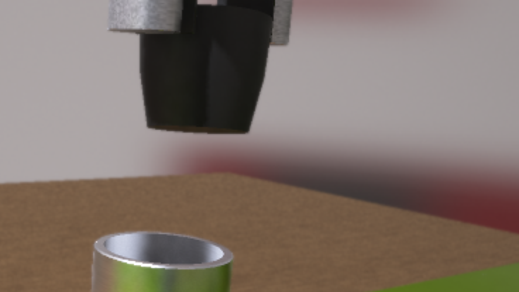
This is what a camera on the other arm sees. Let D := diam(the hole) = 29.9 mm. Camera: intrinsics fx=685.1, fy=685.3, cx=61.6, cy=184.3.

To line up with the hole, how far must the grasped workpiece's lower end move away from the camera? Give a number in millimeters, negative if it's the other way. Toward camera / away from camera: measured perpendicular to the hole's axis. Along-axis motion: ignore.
0.5
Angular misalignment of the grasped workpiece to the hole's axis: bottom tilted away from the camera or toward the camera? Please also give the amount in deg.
8° toward
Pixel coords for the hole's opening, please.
(162, 247)
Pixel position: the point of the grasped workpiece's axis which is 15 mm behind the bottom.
(201, 68)
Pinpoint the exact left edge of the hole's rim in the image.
(104, 242)
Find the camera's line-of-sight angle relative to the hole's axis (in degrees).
76
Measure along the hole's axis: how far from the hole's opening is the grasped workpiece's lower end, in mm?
30.0 mm
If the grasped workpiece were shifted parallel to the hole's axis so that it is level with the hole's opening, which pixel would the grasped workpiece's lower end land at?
(187, 250)
